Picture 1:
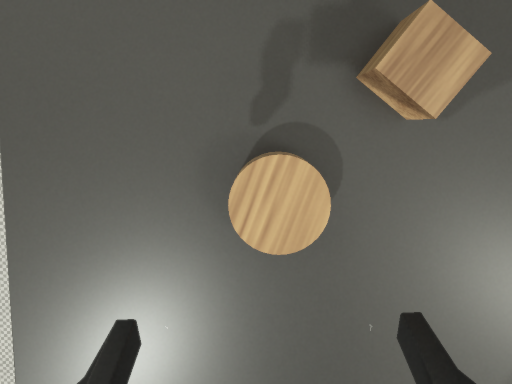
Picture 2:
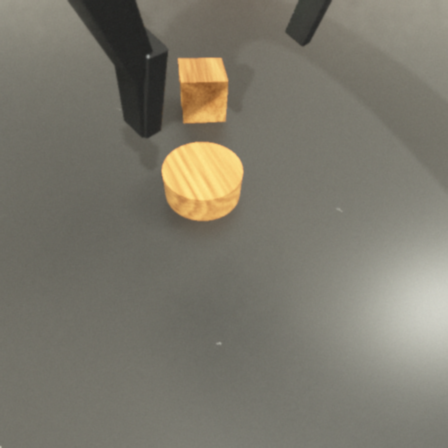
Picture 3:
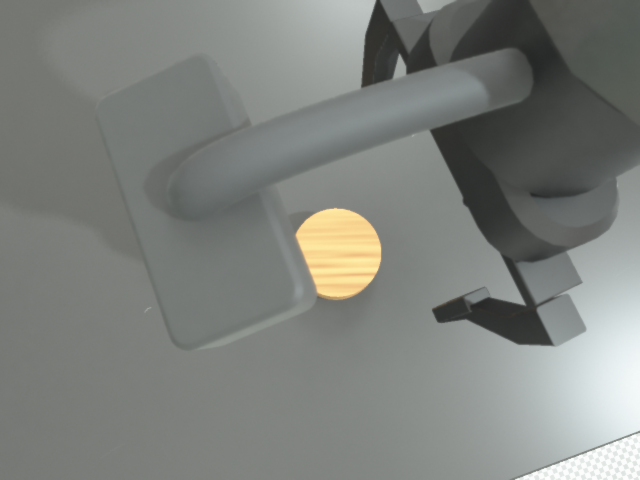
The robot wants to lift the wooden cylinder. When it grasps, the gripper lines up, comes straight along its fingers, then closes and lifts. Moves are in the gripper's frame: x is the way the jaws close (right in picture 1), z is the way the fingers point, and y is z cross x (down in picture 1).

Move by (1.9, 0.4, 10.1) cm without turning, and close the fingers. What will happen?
It's held firmly, and lifts cleanly.
